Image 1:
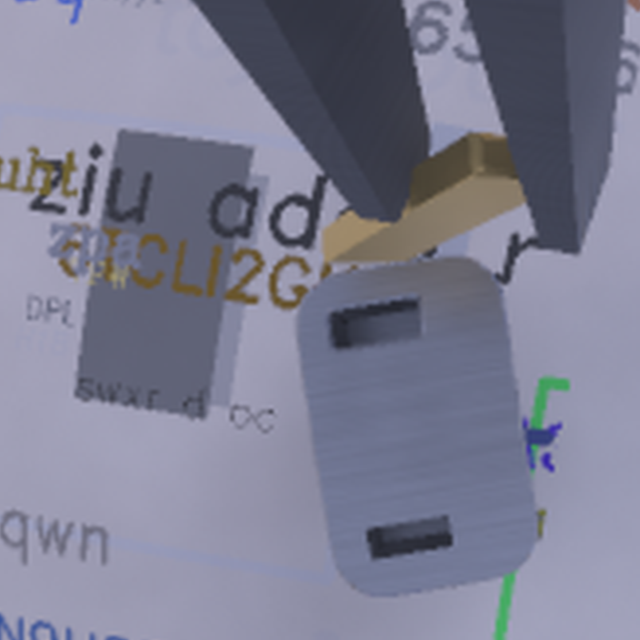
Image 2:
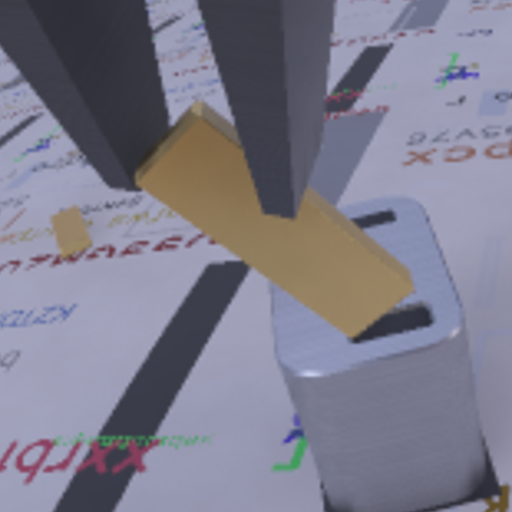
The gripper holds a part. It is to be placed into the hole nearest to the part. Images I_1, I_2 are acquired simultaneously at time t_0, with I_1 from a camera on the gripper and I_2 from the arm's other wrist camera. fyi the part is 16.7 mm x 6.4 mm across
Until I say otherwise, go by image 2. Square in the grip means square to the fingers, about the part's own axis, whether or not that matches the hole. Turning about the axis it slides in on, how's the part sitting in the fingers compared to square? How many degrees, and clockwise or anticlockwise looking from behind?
28 degrees anticlockwise

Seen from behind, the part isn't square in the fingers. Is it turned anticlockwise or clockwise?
anticlockwise

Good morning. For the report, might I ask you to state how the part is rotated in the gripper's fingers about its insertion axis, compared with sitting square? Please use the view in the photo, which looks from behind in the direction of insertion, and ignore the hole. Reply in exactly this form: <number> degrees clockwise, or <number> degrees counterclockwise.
28 degrees counterclockwise

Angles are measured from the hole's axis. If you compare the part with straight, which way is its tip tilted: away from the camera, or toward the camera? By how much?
Away from the camera, 2 degrees

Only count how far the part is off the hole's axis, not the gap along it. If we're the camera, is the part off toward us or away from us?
toward us

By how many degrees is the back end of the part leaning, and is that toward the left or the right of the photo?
32°, toward the left.
